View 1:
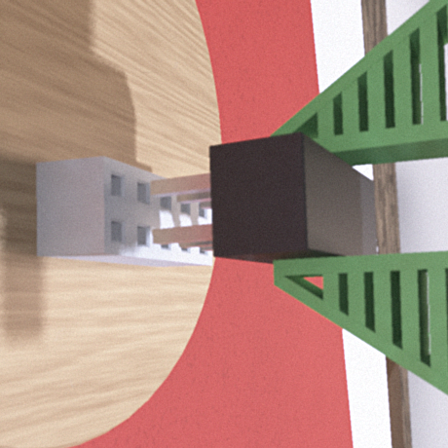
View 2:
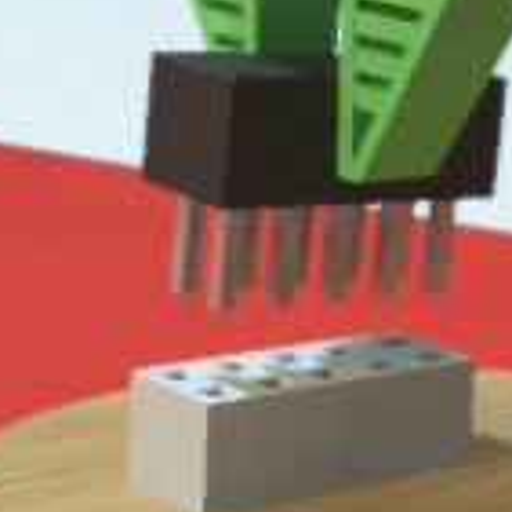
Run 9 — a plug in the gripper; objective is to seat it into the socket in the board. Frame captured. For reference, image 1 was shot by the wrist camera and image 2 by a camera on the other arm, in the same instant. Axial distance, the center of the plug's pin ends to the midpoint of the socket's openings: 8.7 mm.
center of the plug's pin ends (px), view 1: [203, 223]
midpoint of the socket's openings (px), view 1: [166, 218]
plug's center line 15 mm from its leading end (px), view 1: [276, 216]
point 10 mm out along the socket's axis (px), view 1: [212, 216]
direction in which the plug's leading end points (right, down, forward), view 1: [-0.92, 0.05, 0.38]
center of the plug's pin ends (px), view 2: [312, 291]
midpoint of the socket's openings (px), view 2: [308, 364]
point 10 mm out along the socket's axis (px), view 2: [312, 285]
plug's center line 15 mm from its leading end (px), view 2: [324, 172]
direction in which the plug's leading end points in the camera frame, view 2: [-0.12, 0.98, 0.18]
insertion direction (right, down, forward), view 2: [-0.07, 0.98, 0.19]
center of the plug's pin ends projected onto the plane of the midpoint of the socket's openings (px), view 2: [309, 360]
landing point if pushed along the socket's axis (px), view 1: [163, 225]
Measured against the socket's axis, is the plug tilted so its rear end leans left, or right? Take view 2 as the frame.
right
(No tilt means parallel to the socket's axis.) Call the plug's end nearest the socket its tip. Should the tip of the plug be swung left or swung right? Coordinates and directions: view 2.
It should be swung right.
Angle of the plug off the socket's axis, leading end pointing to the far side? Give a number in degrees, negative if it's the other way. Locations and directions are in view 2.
0
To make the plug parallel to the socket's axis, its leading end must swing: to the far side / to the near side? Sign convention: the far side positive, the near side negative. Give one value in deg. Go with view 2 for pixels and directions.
0
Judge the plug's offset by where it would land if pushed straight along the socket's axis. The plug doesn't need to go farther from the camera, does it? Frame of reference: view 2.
No, it doesn't.
